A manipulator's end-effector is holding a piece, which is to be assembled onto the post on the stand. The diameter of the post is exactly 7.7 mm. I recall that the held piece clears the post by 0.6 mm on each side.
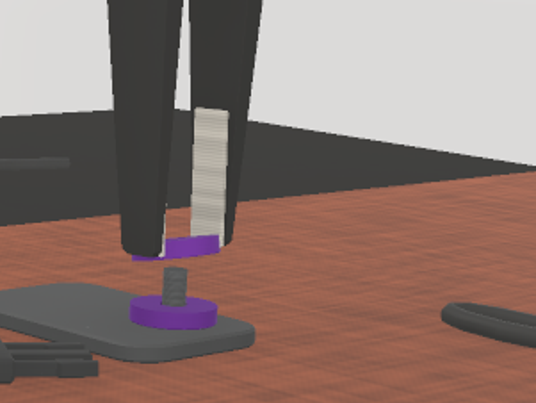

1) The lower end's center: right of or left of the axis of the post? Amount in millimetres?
0 mm
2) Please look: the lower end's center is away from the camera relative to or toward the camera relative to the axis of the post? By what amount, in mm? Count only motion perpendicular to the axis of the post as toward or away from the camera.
Unclear from this view: probably between 13 mm toward and 0 mm. I'd look again from closer, or from another side.
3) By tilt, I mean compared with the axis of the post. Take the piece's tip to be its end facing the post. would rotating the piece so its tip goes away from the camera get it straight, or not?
yes
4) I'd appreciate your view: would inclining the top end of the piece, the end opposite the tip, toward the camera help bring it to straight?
Yes
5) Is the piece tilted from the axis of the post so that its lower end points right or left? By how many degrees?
right, 9°
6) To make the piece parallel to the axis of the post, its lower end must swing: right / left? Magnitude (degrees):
left, 9°
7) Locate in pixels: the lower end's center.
[176, 256]
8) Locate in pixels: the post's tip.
[175, 269]
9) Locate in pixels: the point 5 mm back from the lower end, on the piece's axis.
[174, 241]
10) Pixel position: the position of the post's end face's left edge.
[163, 268]
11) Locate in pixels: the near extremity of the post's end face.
[175, 271]
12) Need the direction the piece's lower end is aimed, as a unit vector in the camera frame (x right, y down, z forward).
[0.10, 0.99, 0.04]
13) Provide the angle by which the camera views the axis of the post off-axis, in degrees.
80°
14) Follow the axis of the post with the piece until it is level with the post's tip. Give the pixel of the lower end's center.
[175, 271]
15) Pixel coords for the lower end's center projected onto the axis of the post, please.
[176, 254]
